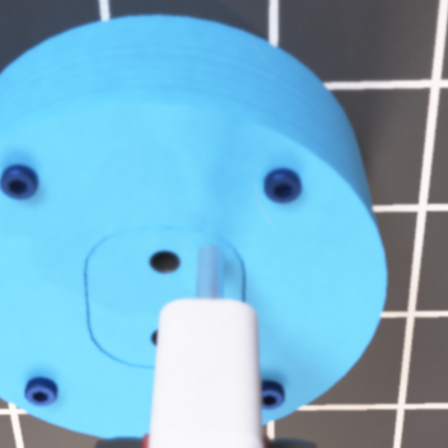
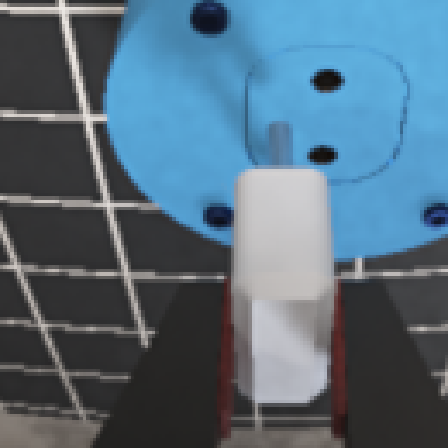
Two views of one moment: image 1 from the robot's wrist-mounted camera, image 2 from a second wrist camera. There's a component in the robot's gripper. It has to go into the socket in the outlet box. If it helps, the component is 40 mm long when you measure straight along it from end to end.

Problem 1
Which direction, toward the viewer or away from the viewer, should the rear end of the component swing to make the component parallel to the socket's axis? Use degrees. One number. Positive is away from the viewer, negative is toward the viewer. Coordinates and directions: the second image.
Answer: 1

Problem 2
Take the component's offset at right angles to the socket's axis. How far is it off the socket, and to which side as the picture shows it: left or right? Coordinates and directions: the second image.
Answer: 8.2 mm to the left

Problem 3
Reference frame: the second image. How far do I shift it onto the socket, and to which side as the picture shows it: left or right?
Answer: 8.2 mm to the right

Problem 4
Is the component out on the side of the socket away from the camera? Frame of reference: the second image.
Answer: Yes

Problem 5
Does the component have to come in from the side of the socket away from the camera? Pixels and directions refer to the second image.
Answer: Yes

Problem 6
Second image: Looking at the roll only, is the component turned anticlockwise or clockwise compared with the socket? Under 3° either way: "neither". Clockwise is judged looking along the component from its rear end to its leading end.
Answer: neither

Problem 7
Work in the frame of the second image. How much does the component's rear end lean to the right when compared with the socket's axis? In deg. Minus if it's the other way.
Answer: 1
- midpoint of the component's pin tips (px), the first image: [210, 292]
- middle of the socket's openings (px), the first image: [165, 301]
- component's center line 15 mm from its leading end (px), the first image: [208, 370]
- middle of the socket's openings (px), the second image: [324, 119]
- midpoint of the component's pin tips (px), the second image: [279, 164]
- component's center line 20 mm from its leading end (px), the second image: [281, 252]
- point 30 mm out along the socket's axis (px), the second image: [331, 256]
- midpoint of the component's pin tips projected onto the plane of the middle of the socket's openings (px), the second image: [279, 146]
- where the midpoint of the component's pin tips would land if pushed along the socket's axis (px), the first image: [210, 272]
